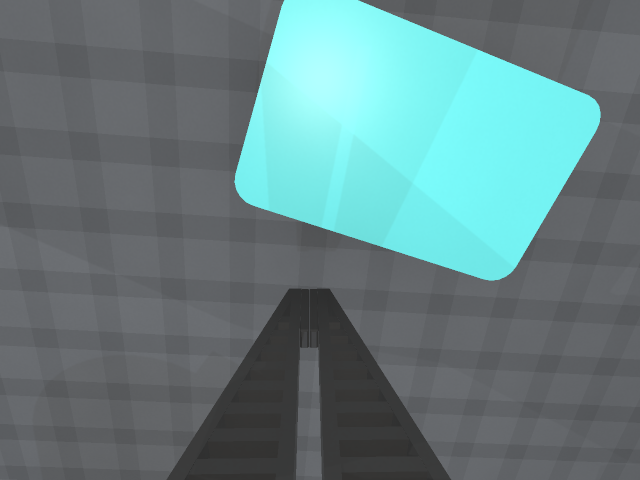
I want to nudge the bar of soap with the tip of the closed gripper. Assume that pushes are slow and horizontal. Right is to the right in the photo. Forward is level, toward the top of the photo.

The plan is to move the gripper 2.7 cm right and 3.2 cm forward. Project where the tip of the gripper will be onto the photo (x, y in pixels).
(400, 198)

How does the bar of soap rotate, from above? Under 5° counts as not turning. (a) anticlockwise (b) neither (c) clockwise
a

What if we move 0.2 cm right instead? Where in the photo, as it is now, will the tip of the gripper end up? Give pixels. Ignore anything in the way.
(315, 296)
